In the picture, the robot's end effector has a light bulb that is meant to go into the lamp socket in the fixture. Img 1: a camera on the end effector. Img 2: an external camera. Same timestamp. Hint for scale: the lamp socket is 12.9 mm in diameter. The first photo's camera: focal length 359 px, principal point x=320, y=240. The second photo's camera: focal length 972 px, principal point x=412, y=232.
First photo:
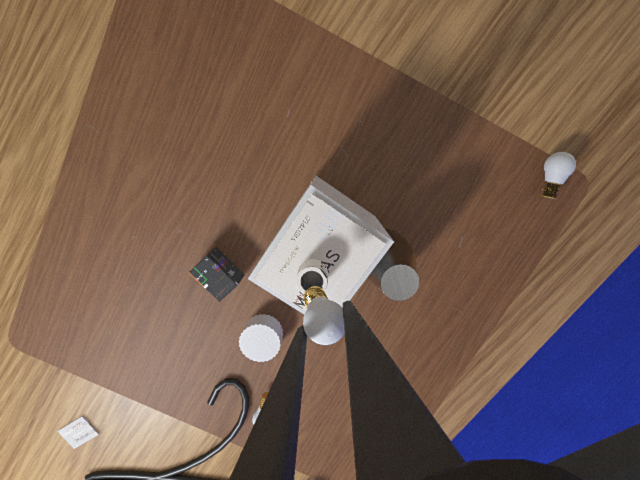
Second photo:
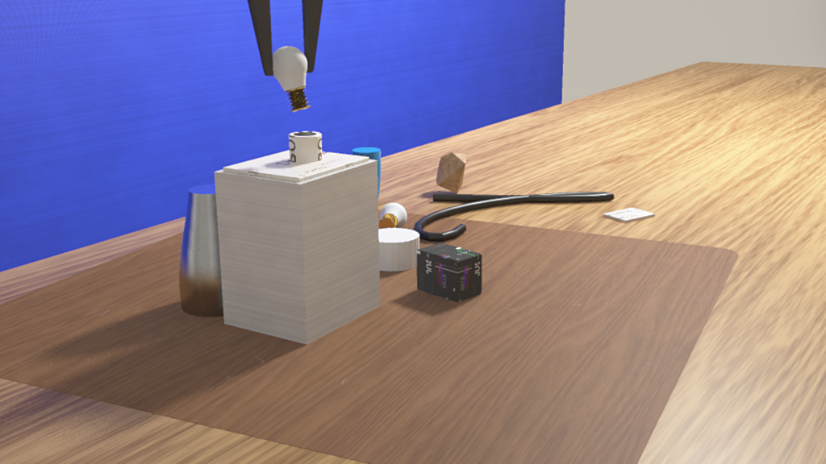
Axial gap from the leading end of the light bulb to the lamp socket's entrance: 13.1 mm
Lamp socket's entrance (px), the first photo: x=311, y=281
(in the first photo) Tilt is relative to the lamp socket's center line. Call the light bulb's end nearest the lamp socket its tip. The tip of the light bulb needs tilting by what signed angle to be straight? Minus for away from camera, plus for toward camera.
-5°
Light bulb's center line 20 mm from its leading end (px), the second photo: x=291, y=73
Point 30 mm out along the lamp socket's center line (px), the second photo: x=302, y=79
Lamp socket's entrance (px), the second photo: x=304, y=134
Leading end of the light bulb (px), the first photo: x=314, y=296
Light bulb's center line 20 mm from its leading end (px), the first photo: x=322, y=316
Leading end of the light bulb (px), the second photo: x=300, y=109
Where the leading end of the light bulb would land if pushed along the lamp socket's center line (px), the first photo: x=315, y=286
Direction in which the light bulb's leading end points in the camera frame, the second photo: [0.25, 0.95, 0.17]
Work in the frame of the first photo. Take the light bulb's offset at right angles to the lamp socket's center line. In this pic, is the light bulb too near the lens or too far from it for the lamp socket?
Too far
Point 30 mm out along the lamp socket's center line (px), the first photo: x=309, y=303
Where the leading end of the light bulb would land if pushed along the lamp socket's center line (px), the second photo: x=301, y=133
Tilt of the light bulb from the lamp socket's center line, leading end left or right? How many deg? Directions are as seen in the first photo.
Left, 14°
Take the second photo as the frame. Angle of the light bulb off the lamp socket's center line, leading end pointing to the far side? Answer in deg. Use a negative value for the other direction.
-7
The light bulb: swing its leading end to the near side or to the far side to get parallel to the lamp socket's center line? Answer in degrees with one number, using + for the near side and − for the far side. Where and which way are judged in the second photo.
-7
